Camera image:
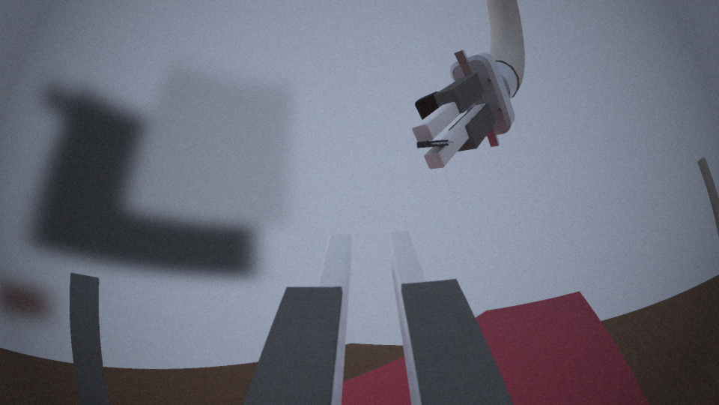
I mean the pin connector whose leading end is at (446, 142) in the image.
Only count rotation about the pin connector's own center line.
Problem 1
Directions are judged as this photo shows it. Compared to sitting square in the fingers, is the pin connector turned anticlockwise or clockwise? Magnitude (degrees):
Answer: clockwise, 23 degrees
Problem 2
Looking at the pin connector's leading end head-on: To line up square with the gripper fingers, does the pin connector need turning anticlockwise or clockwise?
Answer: anticlockwise
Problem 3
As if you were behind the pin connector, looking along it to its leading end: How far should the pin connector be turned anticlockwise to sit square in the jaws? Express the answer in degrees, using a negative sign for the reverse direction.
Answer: -23
